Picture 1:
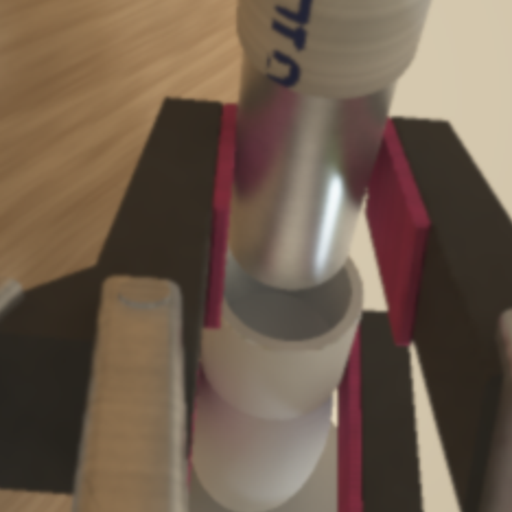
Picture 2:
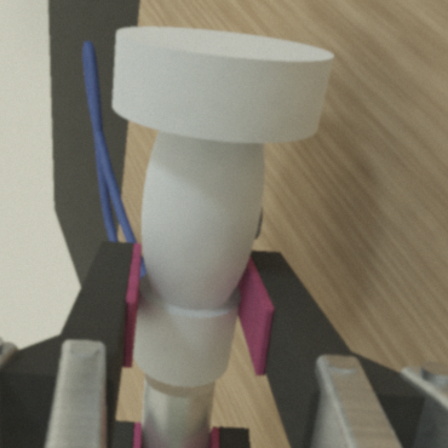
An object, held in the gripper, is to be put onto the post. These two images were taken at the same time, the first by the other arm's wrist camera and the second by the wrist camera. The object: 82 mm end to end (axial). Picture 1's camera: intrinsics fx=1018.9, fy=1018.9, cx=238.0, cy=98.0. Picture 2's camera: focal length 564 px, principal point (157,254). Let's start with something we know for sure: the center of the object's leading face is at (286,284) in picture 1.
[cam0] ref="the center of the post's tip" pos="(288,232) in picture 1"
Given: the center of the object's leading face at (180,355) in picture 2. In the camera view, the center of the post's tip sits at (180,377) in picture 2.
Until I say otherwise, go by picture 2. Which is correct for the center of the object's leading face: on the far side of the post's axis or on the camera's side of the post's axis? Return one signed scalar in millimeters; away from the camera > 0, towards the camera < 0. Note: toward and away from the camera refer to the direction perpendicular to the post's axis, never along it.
-4
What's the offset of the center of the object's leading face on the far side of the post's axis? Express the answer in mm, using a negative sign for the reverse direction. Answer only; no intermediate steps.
-4
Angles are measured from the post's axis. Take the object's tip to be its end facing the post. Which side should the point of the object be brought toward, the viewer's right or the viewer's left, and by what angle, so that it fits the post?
The viewer's right, 2°
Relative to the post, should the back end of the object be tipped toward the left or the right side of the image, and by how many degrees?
Toward the left side, 2 degrees
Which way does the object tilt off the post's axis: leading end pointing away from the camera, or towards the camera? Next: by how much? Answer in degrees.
8° away
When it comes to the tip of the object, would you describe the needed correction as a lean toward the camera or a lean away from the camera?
Toward
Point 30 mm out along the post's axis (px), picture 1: (273,314)
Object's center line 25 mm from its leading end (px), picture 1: (269,362)
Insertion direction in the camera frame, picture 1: [0.06, -0.61, -0.79]
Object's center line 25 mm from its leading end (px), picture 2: (191,277)
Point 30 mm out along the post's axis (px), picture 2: (188,281)
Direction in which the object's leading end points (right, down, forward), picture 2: [-0.09, 0.89, 0.45]
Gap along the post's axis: 10 mm
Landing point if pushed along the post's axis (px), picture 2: (178,385)
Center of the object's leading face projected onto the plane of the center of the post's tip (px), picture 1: (292,256)
